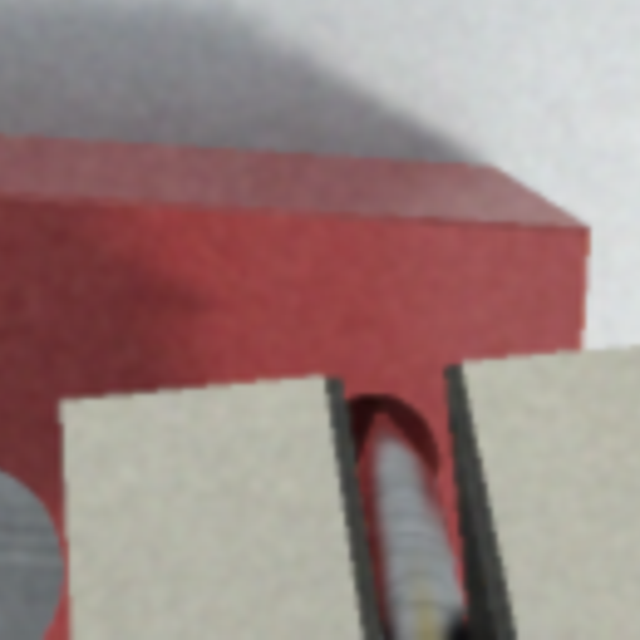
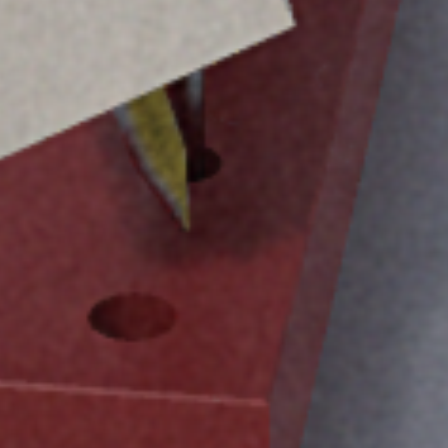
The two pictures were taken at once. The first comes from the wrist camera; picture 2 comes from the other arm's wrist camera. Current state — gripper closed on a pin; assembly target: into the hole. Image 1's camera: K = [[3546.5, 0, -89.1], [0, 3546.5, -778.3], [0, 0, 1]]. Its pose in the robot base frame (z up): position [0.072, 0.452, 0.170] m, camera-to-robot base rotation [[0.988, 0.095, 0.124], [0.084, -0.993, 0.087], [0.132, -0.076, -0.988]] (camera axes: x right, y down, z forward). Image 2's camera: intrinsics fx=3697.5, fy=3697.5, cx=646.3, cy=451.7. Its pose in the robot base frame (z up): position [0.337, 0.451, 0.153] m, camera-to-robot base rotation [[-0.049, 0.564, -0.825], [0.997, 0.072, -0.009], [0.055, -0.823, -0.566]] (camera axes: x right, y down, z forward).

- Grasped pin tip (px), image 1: (380, 418)
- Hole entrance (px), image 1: (371, 464)
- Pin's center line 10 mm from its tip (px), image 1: (406, 559)
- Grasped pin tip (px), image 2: (185, 229)
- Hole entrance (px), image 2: (132, 316)
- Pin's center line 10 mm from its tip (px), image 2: (138, 100)
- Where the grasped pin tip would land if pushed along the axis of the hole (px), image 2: (186, 308)
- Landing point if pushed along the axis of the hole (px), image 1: (342, 380)
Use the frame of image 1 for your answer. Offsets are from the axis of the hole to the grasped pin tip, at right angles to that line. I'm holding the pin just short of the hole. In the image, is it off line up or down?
up
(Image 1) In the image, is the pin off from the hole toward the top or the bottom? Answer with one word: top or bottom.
top
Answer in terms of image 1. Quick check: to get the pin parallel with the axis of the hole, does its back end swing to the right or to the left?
Right
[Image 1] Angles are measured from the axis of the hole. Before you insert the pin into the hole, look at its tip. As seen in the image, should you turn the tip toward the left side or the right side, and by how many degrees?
The left side, 9 degrees
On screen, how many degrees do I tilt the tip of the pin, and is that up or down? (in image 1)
18°, down
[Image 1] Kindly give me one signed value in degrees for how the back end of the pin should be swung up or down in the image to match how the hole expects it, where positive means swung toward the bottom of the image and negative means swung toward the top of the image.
-18°
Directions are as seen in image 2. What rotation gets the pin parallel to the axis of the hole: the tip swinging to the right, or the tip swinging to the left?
Left
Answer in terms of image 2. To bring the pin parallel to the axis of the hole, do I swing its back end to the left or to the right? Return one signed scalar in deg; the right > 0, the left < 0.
18
